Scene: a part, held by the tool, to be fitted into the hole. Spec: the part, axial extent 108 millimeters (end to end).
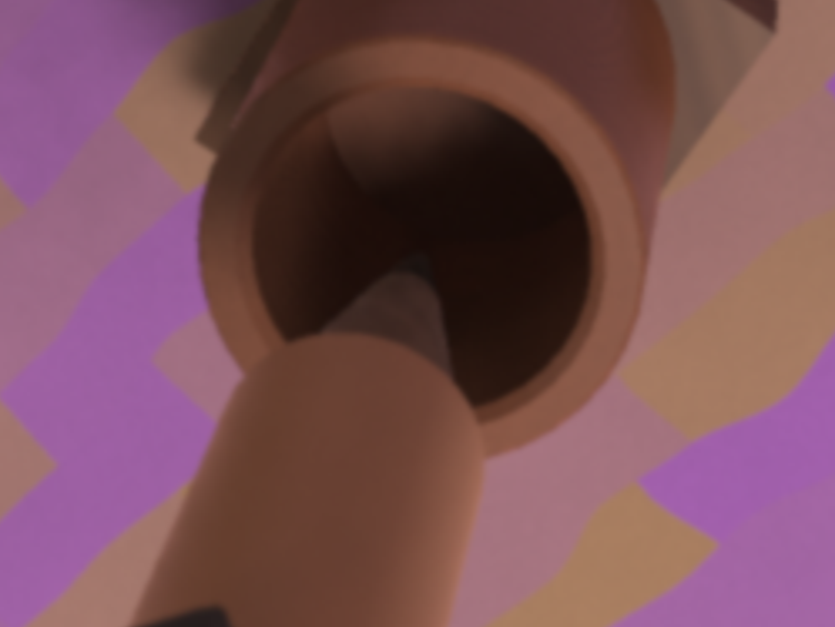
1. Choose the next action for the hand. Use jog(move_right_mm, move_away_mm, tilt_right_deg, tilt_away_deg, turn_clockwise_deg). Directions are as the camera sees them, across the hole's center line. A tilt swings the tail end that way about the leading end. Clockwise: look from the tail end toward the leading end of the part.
jog(0.0, 0.0, 0, 0, 0)
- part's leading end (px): [418, 263]
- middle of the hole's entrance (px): [419, 259]
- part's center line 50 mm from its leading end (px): [310, 576]
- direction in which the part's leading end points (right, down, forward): [0.13, -0.51, 0.85]
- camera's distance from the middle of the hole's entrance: 23.2 cm
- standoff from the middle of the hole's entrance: 0.7 mm
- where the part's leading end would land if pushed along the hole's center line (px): [419, 259]
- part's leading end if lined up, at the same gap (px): [418, 263]
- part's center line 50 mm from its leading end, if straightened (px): [310, 576]
